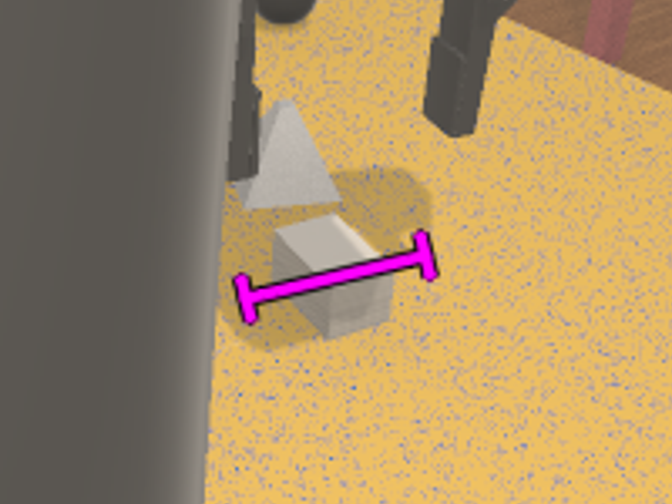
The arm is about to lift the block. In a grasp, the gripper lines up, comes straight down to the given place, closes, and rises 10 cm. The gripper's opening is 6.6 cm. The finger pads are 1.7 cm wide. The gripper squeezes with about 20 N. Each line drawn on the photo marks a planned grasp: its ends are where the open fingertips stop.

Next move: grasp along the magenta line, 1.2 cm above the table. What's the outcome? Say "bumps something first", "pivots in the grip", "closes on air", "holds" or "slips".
holds
